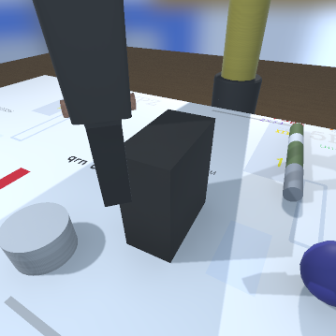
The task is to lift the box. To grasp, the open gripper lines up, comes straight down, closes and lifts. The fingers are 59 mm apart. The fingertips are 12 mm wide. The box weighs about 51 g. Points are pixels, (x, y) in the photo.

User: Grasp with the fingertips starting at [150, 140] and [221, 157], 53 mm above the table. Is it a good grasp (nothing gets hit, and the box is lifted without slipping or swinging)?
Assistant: Yes.
